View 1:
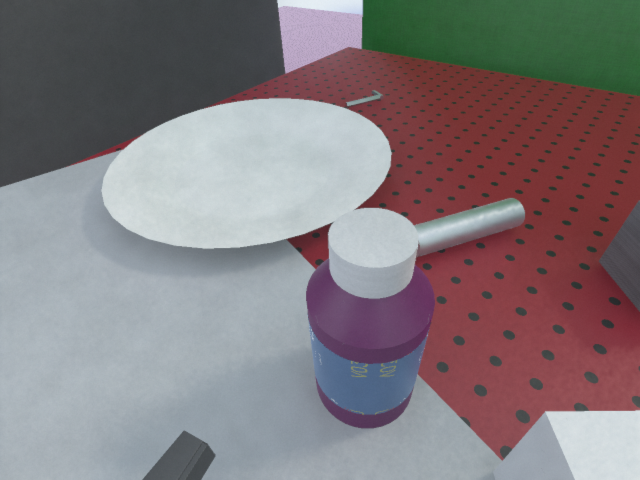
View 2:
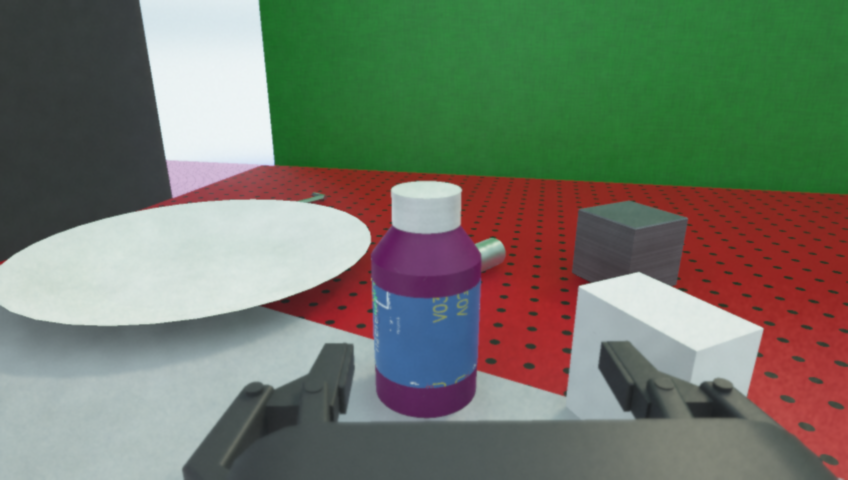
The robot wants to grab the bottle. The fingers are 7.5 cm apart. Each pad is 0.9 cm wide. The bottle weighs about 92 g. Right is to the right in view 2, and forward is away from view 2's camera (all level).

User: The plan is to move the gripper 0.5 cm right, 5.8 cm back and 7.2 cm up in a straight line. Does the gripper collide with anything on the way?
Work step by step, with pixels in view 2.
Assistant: Path of the gripper's tip: (477, 355) to (562, 157)
Height above the table: 5.7 cm to 12.8 cm
Nothing is in the way.
Answer: No
